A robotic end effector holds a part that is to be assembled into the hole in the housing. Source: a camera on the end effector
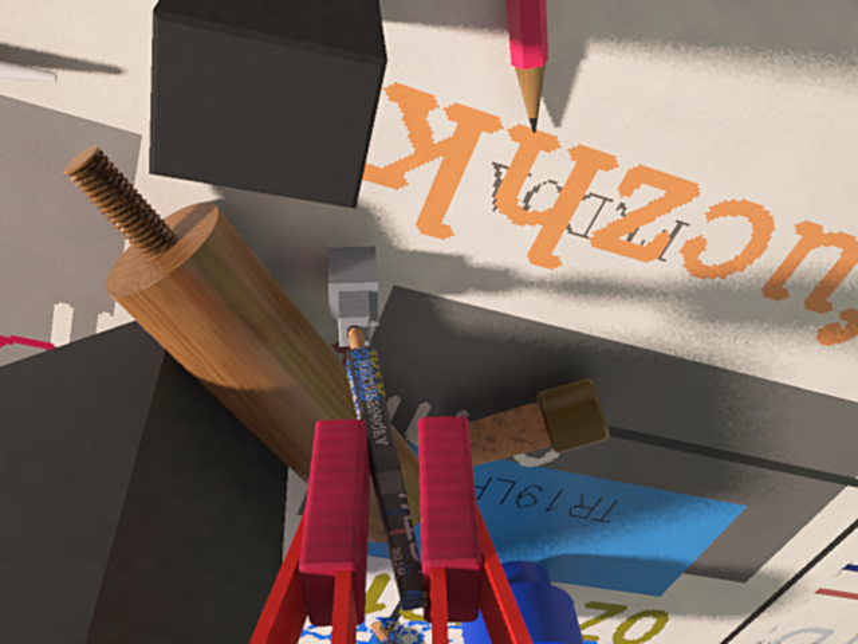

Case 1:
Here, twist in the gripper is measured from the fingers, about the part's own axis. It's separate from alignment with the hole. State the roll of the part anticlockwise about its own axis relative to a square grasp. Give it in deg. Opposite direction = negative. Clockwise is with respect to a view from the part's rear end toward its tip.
-3
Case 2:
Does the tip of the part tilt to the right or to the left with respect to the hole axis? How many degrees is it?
7 degrees left
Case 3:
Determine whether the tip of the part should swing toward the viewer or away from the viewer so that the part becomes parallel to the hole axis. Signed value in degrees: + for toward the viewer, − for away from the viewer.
0
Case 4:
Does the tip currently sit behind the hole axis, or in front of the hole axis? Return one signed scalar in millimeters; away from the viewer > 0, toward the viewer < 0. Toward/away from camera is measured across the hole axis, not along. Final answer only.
0
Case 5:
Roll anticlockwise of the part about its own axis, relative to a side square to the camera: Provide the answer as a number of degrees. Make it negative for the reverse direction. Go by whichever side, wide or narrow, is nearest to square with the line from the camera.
-9
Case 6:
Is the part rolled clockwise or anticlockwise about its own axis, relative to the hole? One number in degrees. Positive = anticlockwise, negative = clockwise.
-1
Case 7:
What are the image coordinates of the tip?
[355, 334]
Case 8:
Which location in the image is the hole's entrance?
[354, 333]
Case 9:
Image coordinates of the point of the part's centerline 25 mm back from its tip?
[374, 422]
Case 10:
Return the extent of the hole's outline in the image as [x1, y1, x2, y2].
[347, 325, 362, 341]
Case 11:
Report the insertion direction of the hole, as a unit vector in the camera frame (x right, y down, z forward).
[-0.09, -0.62, 0.78]
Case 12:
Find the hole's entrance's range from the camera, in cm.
15.3 cm
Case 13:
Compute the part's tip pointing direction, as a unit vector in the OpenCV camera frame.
[-0.21, -0.61, 0.77]
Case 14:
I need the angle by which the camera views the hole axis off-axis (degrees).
39
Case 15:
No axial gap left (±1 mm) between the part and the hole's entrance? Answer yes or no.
yes
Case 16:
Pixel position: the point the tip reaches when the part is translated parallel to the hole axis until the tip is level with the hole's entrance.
[355, 333]
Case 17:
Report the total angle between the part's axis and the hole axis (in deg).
7
